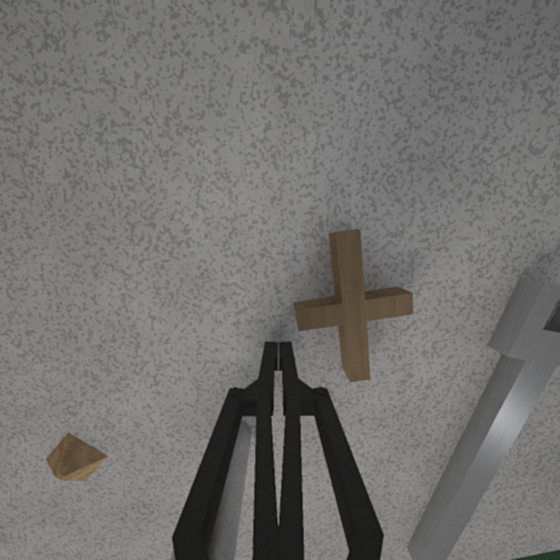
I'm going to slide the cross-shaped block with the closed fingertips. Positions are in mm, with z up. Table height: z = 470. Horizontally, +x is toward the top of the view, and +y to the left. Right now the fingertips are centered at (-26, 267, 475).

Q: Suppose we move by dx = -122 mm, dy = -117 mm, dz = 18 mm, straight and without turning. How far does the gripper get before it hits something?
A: All the way
